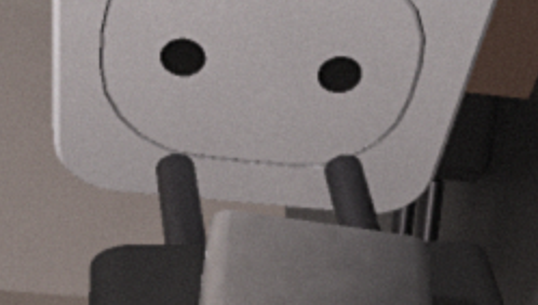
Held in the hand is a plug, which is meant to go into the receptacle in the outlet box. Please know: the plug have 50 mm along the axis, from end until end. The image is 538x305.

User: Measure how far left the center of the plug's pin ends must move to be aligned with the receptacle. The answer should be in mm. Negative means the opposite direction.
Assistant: -0.7

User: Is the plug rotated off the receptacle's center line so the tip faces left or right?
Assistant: left

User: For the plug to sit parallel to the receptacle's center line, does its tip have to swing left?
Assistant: no

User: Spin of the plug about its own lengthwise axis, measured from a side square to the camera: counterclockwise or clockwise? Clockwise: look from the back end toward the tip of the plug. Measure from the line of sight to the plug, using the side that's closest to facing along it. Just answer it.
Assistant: clockwise

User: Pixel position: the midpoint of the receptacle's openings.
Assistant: (262, 66)

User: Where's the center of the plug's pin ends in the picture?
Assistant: (259, 165)

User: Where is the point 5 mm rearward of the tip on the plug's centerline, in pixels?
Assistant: (266, 197)

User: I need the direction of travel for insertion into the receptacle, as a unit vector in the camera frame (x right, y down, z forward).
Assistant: [-0.04, -0.79, 0.61]

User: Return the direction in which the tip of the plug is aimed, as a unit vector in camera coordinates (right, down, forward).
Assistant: [-0.16, -0.79, 0.59]

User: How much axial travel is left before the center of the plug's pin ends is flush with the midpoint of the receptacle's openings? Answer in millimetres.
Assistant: 16.2 mm

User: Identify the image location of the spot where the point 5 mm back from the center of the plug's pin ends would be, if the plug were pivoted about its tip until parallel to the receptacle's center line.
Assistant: (261, 197)

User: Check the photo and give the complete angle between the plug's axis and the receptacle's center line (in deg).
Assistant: 7°
